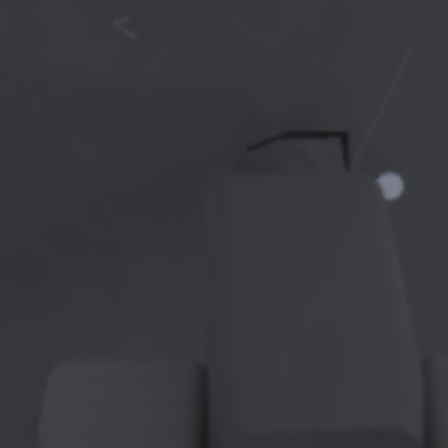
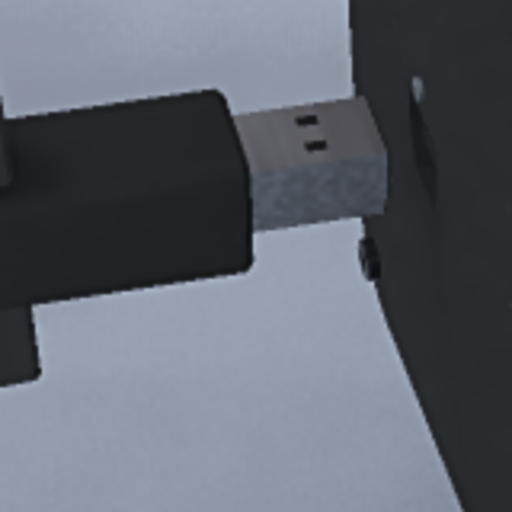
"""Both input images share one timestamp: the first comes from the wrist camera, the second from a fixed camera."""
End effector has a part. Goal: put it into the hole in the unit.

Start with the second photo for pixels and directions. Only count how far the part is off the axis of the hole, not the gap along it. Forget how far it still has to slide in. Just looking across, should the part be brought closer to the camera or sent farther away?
closer
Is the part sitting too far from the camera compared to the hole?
Yes
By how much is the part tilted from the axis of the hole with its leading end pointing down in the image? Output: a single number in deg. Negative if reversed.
+2.6
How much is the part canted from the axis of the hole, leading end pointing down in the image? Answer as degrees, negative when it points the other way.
+2.6
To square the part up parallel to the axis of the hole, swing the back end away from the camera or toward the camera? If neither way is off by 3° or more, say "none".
none
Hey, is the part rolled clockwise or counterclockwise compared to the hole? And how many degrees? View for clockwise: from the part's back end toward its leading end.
0.0°
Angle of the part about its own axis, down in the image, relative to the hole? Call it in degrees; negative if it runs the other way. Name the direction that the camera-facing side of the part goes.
0.0
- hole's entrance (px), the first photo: (297, 185)
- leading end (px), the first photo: (289, 190)
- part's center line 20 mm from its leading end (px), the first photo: (301, 311)
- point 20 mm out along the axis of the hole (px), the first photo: (297, 307)
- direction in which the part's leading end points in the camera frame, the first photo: [-0.08, -0.35, 0.93]
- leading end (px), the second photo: (378, 158)
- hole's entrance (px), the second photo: (423, 152)
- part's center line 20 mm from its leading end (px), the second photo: (143, 193)
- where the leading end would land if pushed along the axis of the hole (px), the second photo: (420, 150)
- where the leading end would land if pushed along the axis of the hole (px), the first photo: (289, 170)
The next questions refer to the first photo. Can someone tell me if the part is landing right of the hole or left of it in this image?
It's landing left of it.
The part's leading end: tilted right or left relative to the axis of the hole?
left
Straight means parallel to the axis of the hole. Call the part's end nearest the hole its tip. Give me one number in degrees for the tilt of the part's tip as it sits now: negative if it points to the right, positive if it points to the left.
+2.6°
